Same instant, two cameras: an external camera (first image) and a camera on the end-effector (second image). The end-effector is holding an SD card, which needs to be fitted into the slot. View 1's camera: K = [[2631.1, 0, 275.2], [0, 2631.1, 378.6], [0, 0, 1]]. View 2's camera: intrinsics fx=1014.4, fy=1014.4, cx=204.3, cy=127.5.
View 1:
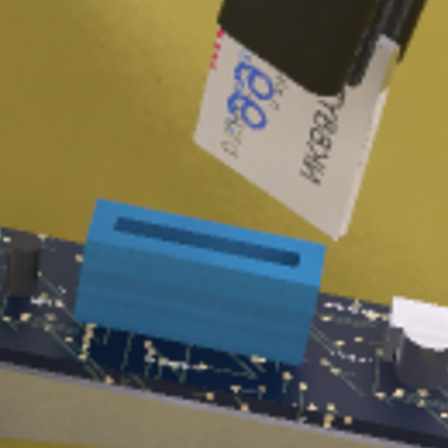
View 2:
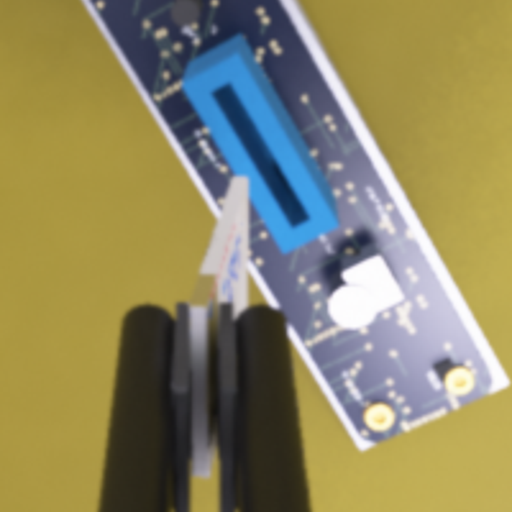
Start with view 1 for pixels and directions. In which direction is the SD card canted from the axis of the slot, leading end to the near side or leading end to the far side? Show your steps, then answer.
If it were straight, the SD card would be seen about 56° from end-on
It's seen about 48° from end-on
Its back end leans 56 - 48 = 8° to the near side, so its leading end points to the far side
Answer: far side

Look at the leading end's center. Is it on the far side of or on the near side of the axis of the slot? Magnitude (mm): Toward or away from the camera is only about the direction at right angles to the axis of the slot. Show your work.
View 1: leading end at (268, 188), slot at (207, 242)
View 2: leading end at (240, 252), slot at (261, 156)
Let g be the gap along the axis, d the offset away from view 1's camera, and s the offset to the right in view 1
s ≈ 6.5 mm
In view 1 it looks 8.4 mm out along the axis: 0.81 g + 0.58 d - 0.01 s = 8.4
In view 2 it looks -2.3 mm across the axis (right is positive): 0.85 d + 0.53 s = -2.3
Solving: g = 15.3 mm, d = -6.8 mm
Answer: 6.8 mm to the near side

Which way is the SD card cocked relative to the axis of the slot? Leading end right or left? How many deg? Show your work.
Leading end at (268, 188)
10 mm back along its center line: (283, 131)
If it were straight, that would be at (282, 123)
The difference has a component of 2.6 px right
At about 7.89 px/mm, that's 2.6 / 7.89 = 0.3 mm
Its back end leans asin(0.3 / 10) = 2° that way, so its leading end points left
Answer: 2 deg left

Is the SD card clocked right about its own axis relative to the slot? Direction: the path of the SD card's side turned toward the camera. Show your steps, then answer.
Across its leading end, its midline runs from (198, 138) to (341, 238)
Matched to the slot, that would run from (178, 166) to (359, 209)
So it's rolled about 31° left
Answer: no

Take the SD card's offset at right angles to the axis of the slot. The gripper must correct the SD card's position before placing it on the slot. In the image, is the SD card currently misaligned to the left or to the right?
To the right

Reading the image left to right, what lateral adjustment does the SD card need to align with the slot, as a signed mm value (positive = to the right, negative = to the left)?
-6.5 mm
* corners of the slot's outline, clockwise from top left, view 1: (117, 216), (300, 253), (298, 268), (113, 230)
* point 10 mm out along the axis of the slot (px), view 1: (219, 181)
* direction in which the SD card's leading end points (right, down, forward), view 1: [-0.19, 0.66, 0.72]
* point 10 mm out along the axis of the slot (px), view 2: (260, 179)
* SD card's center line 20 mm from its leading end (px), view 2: (216, 334)
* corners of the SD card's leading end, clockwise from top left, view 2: (233, 175), (248, 176), (247, 324), (233, 322)
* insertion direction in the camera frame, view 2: [0.07, -0.30, 0.95]
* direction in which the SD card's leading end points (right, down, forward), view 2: [0.18, -0.40, 0.90]
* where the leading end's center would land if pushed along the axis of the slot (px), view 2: (244, 211)
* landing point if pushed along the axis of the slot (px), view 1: (249, 280)
